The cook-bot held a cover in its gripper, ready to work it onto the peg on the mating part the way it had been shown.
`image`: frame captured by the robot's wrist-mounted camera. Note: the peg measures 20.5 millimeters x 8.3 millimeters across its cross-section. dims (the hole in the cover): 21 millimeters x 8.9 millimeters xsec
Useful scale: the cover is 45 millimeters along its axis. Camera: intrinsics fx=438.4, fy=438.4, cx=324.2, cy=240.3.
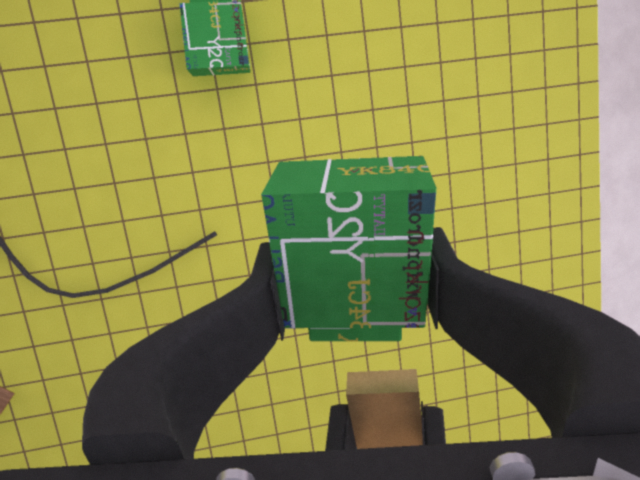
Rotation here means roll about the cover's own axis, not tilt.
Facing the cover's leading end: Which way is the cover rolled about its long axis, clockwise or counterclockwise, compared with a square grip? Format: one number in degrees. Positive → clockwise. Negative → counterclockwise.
-4

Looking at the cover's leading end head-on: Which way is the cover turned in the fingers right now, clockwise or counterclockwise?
Counterclockwise

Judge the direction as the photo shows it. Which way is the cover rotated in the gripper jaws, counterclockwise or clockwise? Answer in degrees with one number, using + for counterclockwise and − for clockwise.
-4

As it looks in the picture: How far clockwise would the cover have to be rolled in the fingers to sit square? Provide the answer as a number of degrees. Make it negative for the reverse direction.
-4
